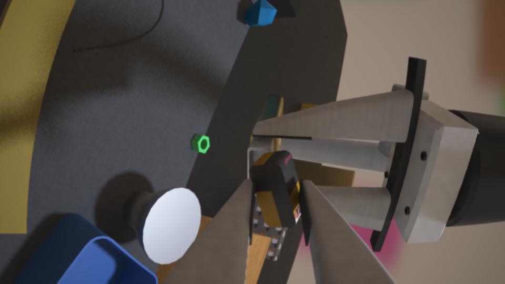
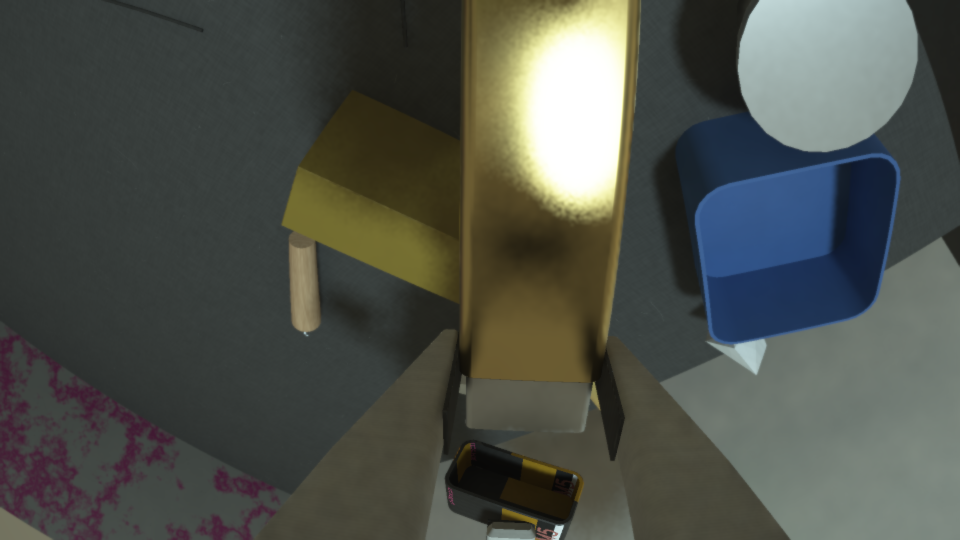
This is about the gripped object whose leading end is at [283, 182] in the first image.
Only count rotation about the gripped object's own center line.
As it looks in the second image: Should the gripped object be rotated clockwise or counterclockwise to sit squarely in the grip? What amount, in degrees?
Counterclockwise, 18.4 degrees
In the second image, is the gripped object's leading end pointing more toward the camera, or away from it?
Toward
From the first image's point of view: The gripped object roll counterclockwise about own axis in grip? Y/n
Yes
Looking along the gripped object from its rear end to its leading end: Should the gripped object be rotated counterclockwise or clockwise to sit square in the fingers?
Clockwise
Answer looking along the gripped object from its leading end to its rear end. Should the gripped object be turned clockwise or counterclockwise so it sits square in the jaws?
Counterclockwise
